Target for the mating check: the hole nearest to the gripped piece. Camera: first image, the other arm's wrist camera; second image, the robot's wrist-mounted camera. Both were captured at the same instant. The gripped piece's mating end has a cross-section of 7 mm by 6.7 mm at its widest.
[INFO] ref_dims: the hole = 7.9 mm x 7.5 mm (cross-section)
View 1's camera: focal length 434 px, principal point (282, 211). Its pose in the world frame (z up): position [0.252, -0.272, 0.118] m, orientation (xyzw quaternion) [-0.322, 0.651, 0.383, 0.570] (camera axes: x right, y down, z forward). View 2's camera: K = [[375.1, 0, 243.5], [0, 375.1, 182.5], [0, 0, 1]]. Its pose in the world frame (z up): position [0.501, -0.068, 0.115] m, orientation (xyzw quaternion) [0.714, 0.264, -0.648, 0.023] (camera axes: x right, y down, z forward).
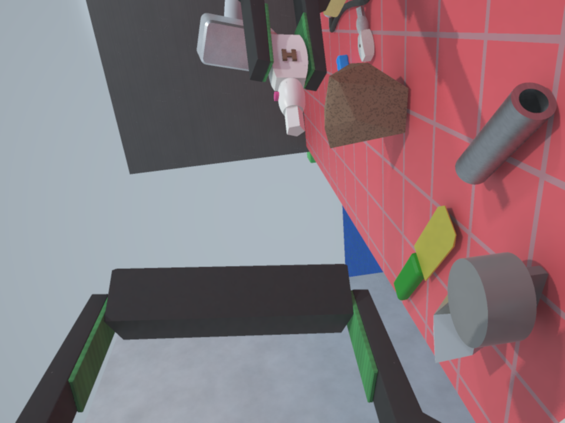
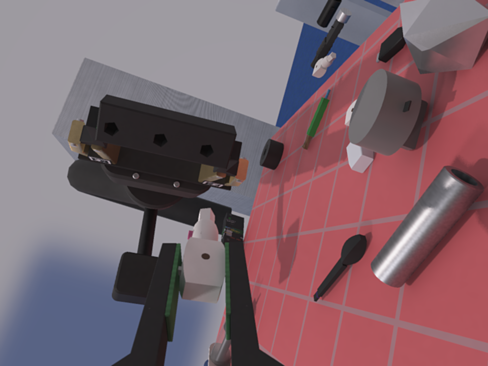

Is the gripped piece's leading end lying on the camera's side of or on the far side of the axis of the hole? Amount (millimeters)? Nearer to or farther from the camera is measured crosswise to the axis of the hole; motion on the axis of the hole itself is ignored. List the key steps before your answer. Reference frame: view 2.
View 2: tip at (206, 213), hole at (206, 150)
View 1: tip at (295, 131), hole at (300, 273)
Let g be the gap along the axis, d the offset away from view 2's camera, and s the offset to the right in view 2
s ≈ -1.7 mm
In view 2 it looks 27.2 mm out along the axis: 0.36 g + 0.93 d + 0.01 s = 27.2
In view 1 it looks 53.1 mm out along the axis: 0.93 g + 0.34 d - 0.14 s = 53.1
Solving: g = 53.7 mm, d = 8.5 mm
Final answer: 8.5 mm to the far side

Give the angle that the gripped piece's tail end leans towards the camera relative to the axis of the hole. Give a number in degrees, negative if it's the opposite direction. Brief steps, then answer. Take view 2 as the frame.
Tip at (206, 213)
30 mm back along its center line: (203, 259)
If it were straight, that would be at (208, 256)
The difference has a component of 3.5 px away from the camera
At about 2.25 px/mm, that's 3.5 / 2.25 = 1.6 mm
Its tail end leans asin(1.6 / 30) = 3° that way, so its tip points towards the camera
Final answer: -3

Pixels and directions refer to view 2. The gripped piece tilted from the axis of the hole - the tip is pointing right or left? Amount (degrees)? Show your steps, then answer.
Tip at (206, 213)
30 mm back along its center line: (203, 259)
If it were straight, that would be at (208, 256)
The difference has a component of 4.9 px left
At about 2.78 px/mm, that's 4.9 / 2.78 = 1.8 mm
Its tail end leans asin(1.8 / 30) = 3° that way, so its tip points right
Final answer: 3 deg right
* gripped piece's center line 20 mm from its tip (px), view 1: (290, 89)
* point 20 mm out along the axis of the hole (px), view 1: (297, 221)
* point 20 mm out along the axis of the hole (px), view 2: (207, 164)
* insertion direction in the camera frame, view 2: [-0.11, -0.43, 0.89]
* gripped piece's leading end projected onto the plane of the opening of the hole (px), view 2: (204, 165)
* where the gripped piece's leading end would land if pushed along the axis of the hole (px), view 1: (306, 263)

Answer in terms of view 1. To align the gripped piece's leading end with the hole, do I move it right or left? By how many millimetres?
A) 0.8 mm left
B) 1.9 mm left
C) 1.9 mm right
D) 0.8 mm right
B

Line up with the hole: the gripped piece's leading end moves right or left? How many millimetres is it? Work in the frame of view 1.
1.9 mm left
